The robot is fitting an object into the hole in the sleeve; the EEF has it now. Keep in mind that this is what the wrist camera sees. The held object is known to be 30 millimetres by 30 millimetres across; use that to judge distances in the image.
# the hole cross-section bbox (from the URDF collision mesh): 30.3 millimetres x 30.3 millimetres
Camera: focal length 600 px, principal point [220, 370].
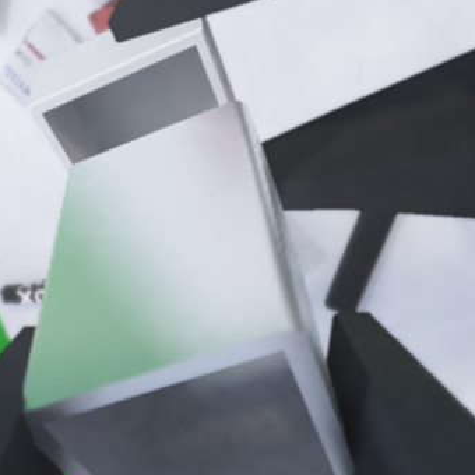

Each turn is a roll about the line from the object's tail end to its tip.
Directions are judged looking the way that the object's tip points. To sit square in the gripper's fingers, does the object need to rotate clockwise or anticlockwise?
Clockwise
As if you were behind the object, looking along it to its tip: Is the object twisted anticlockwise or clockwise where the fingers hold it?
Anticlockwise
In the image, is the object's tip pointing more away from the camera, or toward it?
Away
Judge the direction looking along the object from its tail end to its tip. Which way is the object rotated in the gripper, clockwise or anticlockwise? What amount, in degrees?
Anticlockwise, 20°
